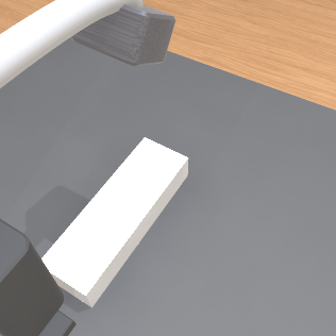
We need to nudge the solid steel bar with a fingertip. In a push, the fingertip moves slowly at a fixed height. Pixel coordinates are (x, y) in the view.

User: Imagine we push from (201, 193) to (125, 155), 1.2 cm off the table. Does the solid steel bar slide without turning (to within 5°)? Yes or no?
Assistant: No
